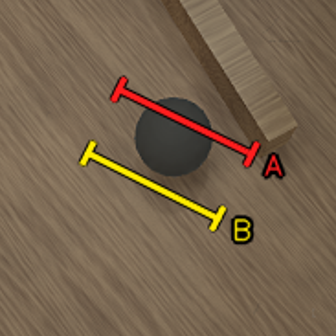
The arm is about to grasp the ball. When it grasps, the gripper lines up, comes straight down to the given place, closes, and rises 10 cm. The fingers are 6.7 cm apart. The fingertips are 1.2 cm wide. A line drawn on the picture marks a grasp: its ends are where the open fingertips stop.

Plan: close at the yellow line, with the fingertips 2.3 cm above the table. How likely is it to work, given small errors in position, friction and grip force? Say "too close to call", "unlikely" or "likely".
unlikely
